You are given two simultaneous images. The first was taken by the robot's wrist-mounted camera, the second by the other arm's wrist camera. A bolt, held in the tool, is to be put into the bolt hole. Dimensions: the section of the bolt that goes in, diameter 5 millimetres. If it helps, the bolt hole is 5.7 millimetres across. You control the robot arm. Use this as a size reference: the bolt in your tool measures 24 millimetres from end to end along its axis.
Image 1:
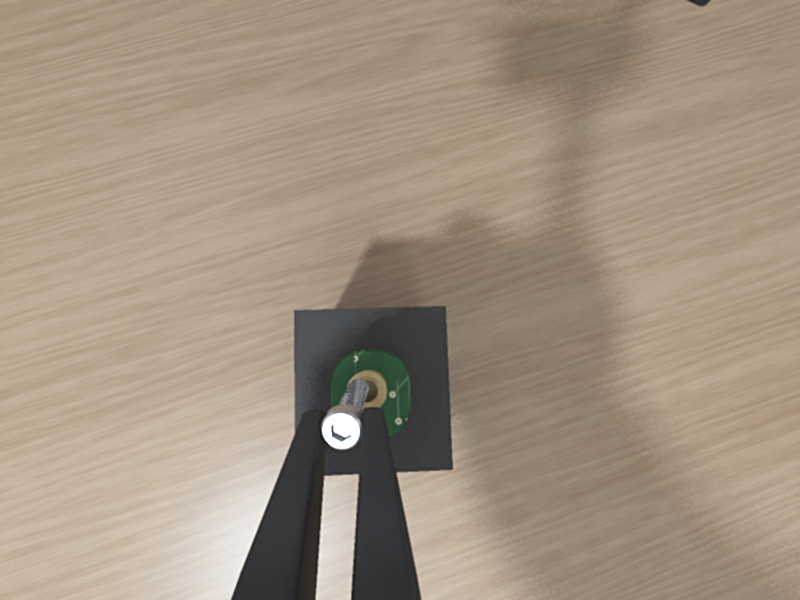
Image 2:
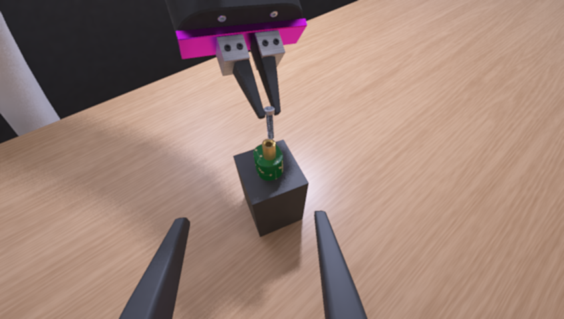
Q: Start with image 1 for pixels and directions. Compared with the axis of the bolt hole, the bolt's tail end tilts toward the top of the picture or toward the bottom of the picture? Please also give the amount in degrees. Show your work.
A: Tip at x=358, y=387
20 mm back along its center line: x=344, y=422
If it were straight, that would be at x=352, y=394
The difference has a component of 28.5 px toward the bottom of the picture
At about 5.26 px/mm, that's 28.5 / 5.26 = 5.4 mm
Its tail end leans asin(5.4 / 20) = 16° that way, so its tip points toward the top of the picture
Answer: down, 16°
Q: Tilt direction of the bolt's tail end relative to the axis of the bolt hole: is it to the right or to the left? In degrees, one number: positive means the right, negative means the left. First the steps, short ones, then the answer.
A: Tip at x=358, y=387
20 mm back along its center line: x=344, y=422
If it were straight, that would be at x=352, y=394
The difference has a component of 8.2 px to the left
At about 5.18 px/mm, that's 8.2 / 5.18 = 1.6 mm
Its tail end leans asin(1.6 / 20) = 5° that way, so its tip points to the right
Answer: -5
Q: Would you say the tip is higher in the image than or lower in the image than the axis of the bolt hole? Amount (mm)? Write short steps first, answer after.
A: Tip at x=358, y=387, bolt hole at x=366, y=391
Gap along the axis ≈ 7.1 mm
Pushed straight in, it lands at x=359, y=385
Its miss has a component of 5.7 px toward the top of the picture
Scale that way ≈ 4.01 px/mm
Offset = 5.7 / 4.01 = 1.4 mm
Answer: higher, 1.4 mm
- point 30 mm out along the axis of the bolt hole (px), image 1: x=360, y=403
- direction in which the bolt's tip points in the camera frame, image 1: [0.03, -0.16, 0.99]
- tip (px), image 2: x=270, y=137
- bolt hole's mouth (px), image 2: x=268, y=143
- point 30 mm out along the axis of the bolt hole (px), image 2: x=266, y=114
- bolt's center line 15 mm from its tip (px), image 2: x=269, y=119
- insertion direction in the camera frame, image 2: [0.00, 0.59, 0.80]
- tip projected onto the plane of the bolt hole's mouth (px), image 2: x=271, y=144
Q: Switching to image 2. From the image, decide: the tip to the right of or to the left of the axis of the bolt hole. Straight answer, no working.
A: right
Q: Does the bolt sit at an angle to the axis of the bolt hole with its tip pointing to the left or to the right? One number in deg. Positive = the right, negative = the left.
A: 0
